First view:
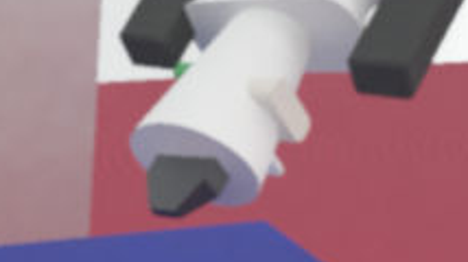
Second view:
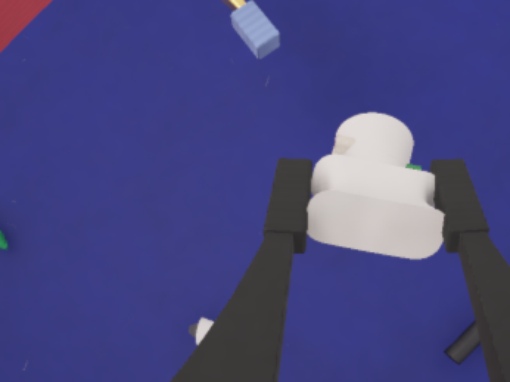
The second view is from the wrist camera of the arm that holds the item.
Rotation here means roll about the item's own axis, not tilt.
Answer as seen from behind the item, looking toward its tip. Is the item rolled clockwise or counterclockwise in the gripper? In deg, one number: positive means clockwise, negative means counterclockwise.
12

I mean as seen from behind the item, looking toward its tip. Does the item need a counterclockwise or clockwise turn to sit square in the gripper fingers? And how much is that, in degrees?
counterclockwise, 12°

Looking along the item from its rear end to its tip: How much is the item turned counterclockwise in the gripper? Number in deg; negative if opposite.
-12

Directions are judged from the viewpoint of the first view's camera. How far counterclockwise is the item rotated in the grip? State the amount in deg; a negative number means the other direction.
12
